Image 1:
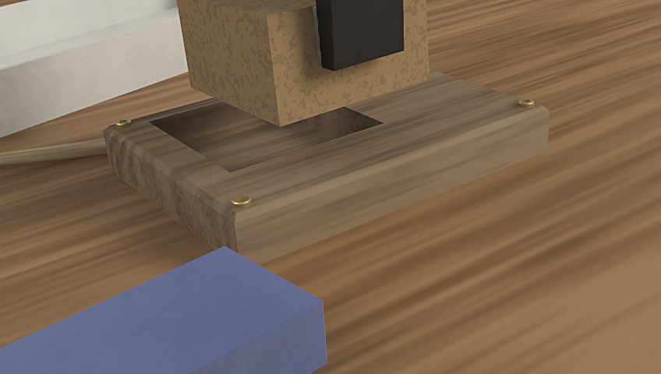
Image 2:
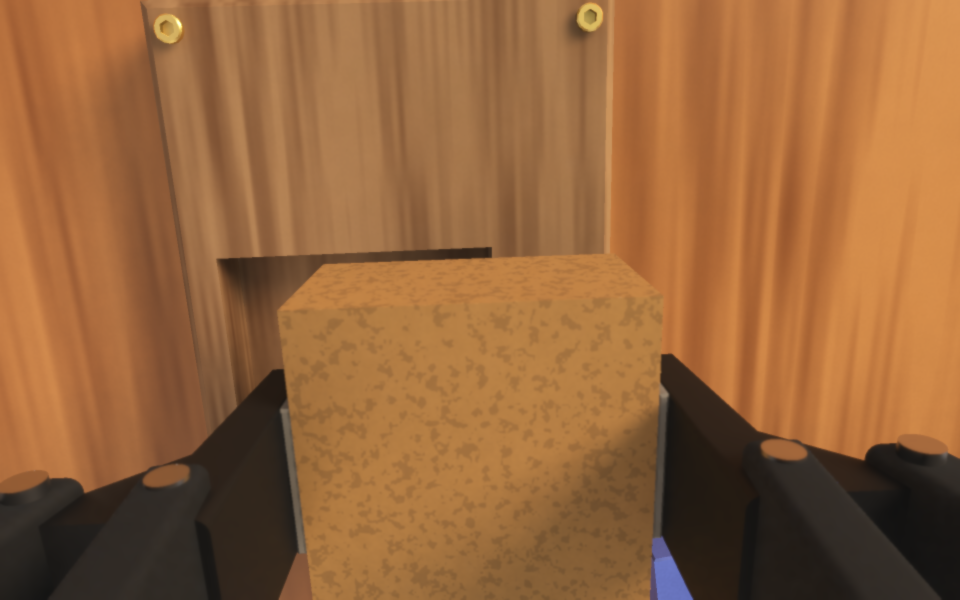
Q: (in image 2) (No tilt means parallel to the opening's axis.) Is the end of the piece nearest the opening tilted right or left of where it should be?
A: right

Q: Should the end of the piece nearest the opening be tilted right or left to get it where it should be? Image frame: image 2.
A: left

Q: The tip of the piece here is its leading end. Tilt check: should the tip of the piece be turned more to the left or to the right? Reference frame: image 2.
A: left

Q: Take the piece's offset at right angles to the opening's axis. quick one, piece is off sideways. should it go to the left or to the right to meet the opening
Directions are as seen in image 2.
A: to the left

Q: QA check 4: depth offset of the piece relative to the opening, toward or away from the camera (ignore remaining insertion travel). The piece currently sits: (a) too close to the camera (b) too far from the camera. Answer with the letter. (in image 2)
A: a
